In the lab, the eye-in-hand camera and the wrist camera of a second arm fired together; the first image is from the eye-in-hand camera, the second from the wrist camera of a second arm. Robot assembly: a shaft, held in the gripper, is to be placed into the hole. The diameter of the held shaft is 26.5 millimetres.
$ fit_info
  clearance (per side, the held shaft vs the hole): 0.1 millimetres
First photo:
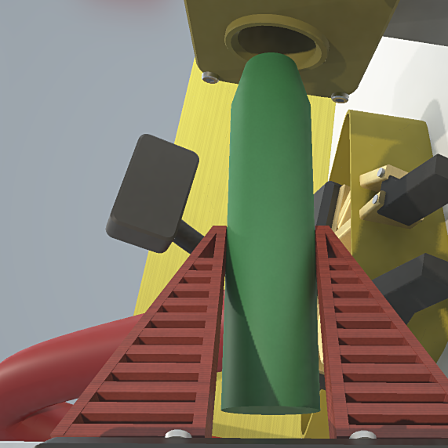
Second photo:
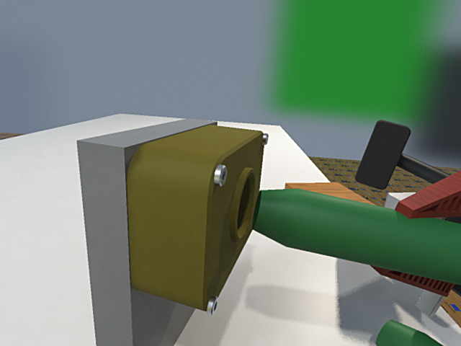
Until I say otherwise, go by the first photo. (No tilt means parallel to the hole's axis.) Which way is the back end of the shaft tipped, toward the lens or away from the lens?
Toward the lens
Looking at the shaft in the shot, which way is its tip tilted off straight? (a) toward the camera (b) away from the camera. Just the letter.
b
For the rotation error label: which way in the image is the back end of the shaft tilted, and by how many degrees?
Right, 7°
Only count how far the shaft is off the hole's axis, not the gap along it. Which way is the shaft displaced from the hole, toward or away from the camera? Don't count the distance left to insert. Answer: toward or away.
away
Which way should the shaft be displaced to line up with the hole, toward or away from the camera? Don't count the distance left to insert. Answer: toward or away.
toward
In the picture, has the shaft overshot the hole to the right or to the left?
It has overshot to the left.
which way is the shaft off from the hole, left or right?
left
